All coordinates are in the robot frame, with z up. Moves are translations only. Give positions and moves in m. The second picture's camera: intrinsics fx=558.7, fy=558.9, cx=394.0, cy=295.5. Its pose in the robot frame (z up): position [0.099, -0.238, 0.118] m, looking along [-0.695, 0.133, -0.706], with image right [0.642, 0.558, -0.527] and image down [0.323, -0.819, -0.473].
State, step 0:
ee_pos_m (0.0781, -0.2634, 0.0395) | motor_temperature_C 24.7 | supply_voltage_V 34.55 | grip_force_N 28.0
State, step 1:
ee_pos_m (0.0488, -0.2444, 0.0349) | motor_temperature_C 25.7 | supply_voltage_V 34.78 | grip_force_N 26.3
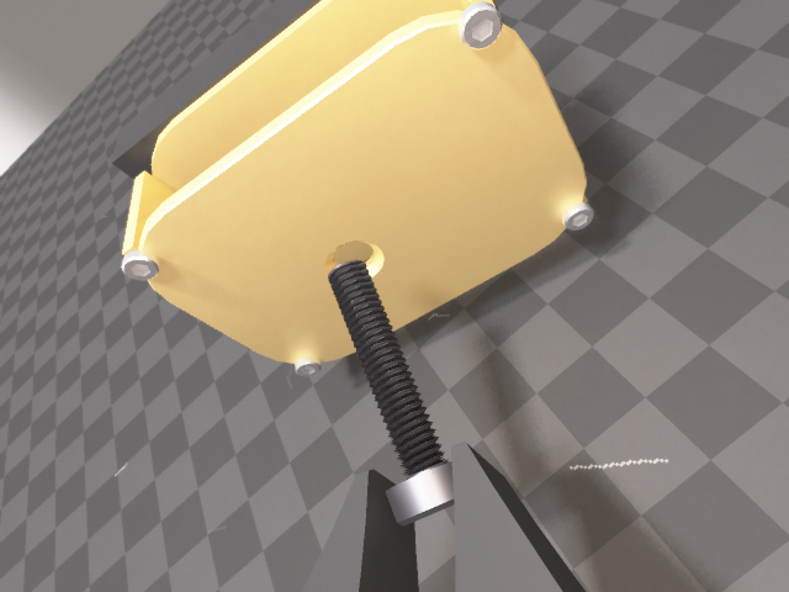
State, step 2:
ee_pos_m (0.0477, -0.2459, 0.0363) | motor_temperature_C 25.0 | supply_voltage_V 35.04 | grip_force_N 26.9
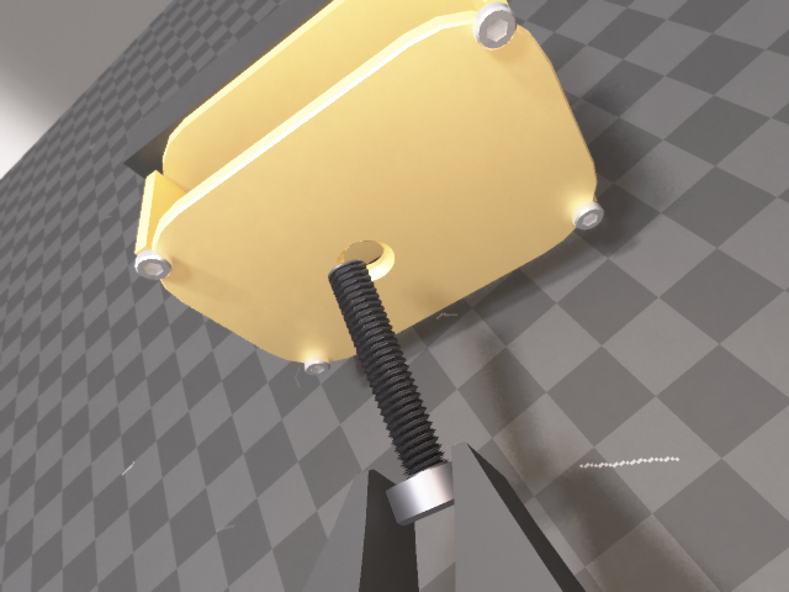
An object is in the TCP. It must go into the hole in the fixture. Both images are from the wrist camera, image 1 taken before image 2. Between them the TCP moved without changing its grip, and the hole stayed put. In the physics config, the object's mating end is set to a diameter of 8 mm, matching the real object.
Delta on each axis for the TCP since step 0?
(-0.0304, 0.0175, -0.0032)

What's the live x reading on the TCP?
0.0477 m

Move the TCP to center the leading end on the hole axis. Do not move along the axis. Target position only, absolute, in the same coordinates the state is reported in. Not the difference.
(0.0476, -0.2461, 0.0268)
